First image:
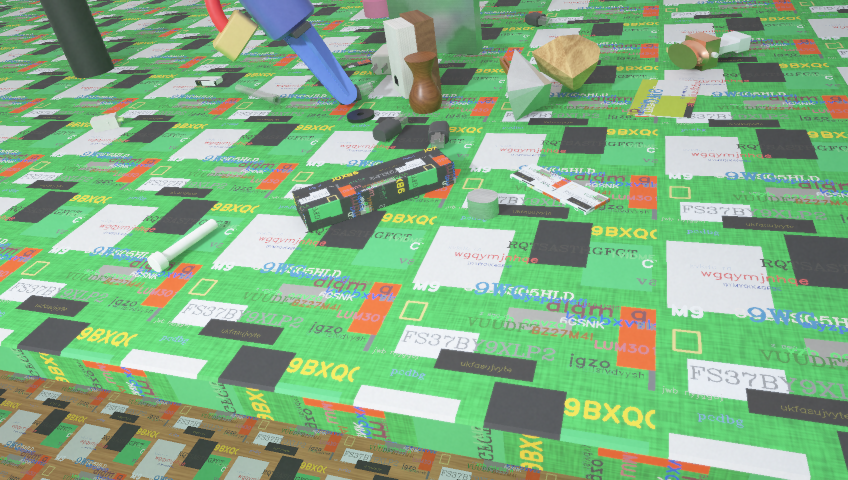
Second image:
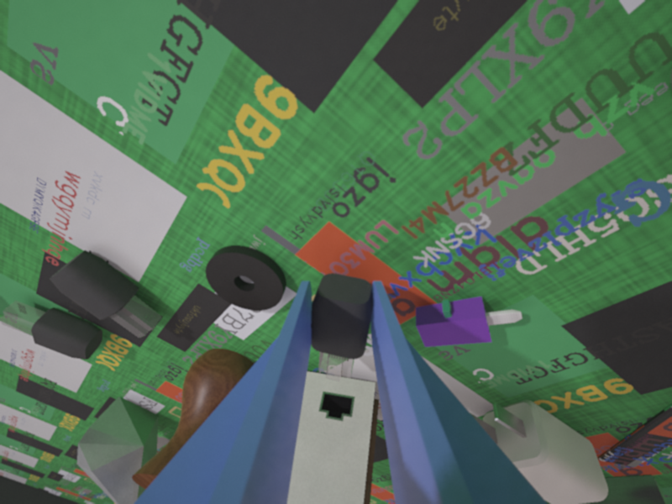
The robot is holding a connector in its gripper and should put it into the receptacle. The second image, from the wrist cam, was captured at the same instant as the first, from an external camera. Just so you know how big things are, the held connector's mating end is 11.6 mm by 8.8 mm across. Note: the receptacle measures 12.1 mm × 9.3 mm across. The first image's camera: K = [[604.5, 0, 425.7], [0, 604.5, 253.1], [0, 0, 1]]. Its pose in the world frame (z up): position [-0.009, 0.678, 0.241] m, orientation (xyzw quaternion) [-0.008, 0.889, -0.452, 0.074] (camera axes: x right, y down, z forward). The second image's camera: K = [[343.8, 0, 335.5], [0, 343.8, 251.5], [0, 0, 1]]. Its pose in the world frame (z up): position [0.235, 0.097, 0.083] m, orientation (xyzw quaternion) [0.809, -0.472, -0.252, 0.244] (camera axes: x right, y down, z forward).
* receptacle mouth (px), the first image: [396, 81]
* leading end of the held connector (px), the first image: [372, 87]
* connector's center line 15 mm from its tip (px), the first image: [359, 91]
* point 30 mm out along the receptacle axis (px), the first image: [370, 87]
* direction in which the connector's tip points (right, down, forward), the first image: [0.93, -0.34, 0.14]
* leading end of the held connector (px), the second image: [336, 367]
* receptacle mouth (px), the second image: [337, 403]
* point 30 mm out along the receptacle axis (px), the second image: [336, 363]
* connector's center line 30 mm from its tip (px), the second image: [342, 308]
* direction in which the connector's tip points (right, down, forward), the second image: [-0.06, 0.81, 0.59]
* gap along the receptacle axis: 27.6 mm
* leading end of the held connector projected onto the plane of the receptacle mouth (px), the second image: [336, 404]
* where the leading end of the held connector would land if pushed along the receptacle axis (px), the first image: [396, 81]
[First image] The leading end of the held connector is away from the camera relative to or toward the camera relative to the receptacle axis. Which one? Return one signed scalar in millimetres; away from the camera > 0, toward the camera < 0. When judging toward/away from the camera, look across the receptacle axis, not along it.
-0.2
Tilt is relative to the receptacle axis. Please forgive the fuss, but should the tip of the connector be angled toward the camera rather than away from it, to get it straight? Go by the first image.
No
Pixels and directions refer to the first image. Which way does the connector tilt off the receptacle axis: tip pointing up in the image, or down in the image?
up
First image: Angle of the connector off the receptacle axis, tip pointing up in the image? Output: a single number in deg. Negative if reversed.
3
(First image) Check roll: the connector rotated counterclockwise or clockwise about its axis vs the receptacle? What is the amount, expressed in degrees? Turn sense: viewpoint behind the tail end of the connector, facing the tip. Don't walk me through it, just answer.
clockwise, 3°
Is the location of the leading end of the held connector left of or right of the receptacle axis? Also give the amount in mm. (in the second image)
left, 0.2 mm
